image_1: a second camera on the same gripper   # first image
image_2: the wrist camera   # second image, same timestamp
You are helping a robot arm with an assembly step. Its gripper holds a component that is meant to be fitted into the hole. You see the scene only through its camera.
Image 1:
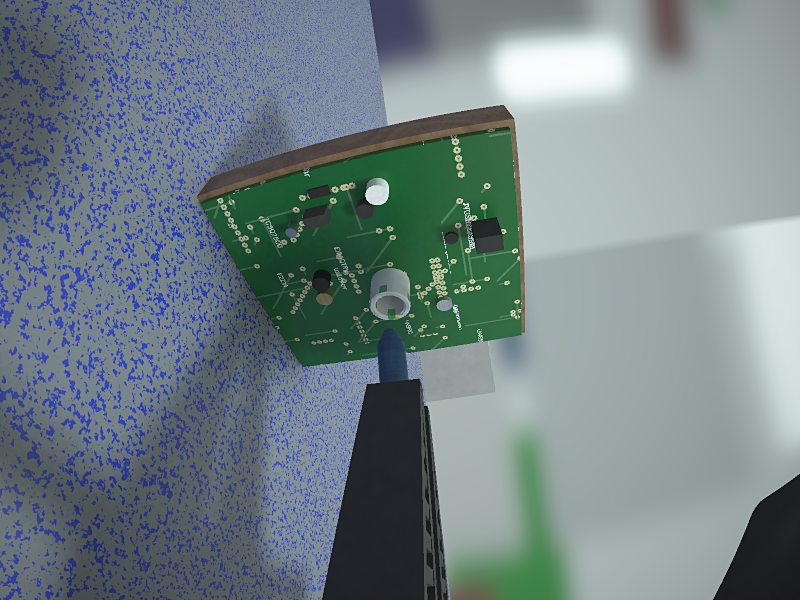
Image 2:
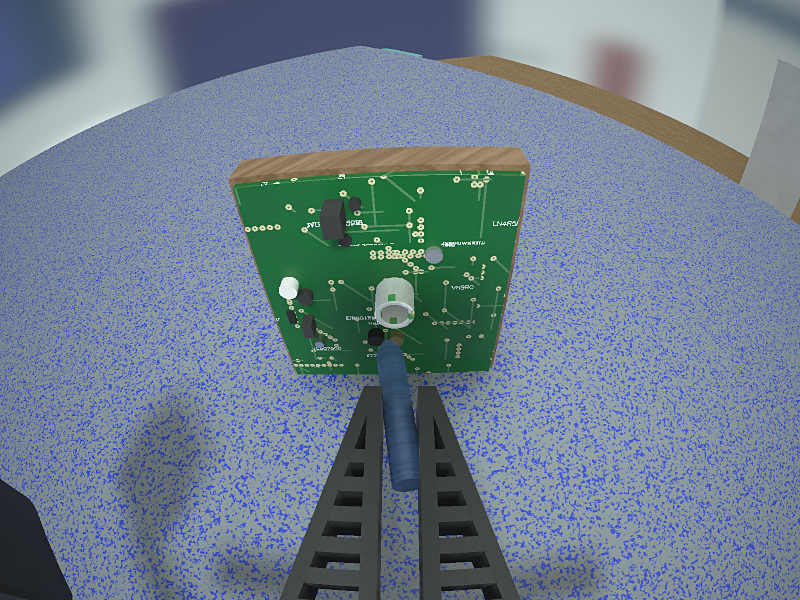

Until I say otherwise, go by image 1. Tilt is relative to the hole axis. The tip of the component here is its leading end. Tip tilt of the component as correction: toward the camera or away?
As correction, the tip should be tilted 6° away from the camera.
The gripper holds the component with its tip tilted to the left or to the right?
The tip is tilted to the left.
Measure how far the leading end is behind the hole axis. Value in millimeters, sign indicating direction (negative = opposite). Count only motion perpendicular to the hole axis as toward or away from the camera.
-1.8
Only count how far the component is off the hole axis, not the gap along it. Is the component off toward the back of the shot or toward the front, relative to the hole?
Toward the front
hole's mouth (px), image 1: (389, 307)
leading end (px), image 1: (389, 331)
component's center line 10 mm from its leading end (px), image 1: (392, 362)
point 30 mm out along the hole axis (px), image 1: (387, 389)
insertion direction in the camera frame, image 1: [0.00, -0.70, 0.71]
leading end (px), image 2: (388, 343)
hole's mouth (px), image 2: (394, 316)
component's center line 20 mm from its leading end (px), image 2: (396, 398)
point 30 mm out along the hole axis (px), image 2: (393, 397)
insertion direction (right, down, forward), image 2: [0.00, -0.70, 0.71]
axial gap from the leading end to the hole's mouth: 11.6 mm
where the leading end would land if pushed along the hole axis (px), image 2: (388, 314)
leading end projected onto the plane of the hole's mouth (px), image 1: (390, 303)
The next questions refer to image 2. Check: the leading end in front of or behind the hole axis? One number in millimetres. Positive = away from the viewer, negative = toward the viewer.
-0.5
